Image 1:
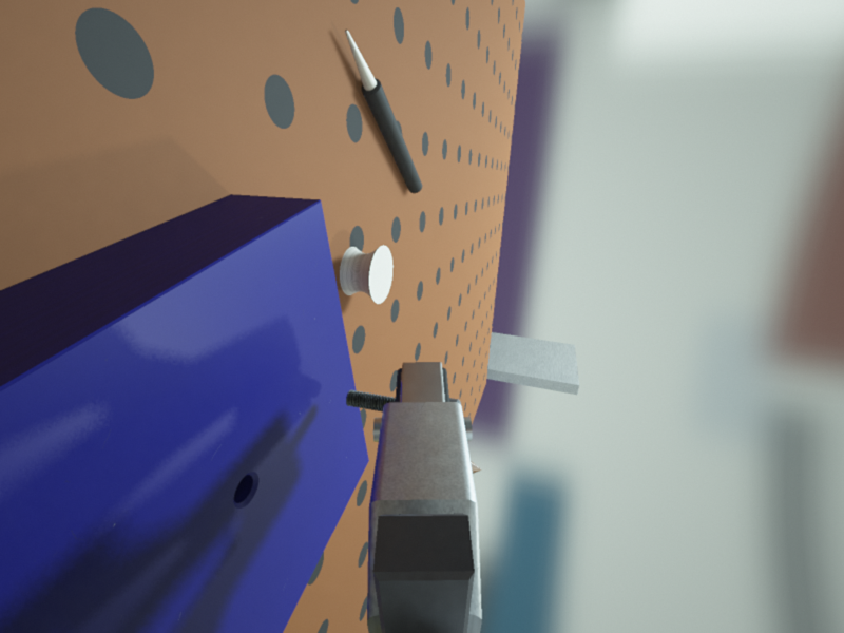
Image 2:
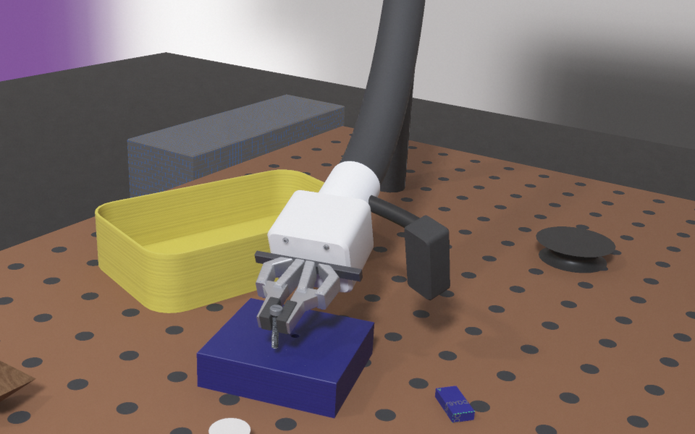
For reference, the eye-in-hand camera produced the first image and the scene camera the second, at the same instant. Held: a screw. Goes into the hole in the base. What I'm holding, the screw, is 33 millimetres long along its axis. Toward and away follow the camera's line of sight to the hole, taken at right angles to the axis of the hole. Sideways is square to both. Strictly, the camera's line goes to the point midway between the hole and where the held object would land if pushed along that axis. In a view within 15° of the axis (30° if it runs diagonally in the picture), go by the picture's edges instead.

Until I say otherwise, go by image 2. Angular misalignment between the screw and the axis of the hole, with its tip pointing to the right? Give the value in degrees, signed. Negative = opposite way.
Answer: -1

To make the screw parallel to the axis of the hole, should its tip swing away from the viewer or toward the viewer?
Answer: Toward

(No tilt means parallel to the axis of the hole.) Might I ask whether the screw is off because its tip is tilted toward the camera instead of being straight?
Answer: No

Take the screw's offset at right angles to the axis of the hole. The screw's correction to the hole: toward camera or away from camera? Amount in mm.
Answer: Away from camera, 32 mm.

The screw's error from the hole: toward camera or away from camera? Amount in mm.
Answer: Toward camera, 32 mm.
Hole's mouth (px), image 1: [246, 489]
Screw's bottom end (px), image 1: [349, 397]
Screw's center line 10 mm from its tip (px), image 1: [379, 403]
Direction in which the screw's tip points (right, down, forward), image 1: [-0.96, -0.10, 0.28]
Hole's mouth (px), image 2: [295, 335]
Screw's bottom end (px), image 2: [274, 346]
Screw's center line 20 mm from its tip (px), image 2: [275, 323]
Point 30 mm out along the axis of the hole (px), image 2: [296, 301]
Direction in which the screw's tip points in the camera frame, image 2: [-0.07, 0.92, 0.39]
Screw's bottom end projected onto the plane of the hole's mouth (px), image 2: [274, 356]
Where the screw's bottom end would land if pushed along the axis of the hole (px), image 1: [325, 392]
